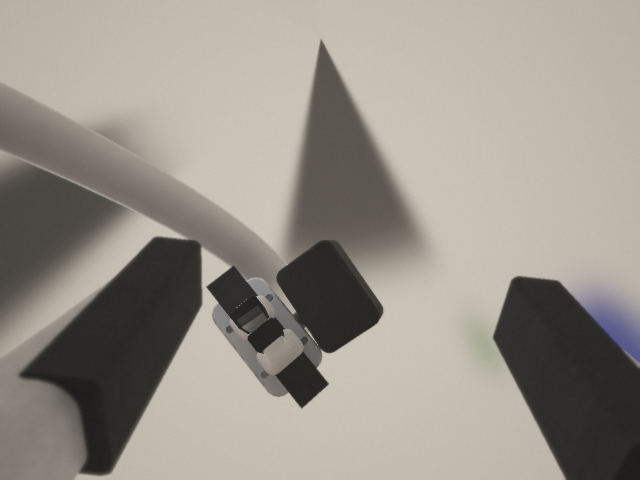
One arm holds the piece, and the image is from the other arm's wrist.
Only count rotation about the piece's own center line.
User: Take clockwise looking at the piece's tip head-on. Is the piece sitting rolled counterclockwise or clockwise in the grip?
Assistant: Clockwise
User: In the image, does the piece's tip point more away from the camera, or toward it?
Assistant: Toward
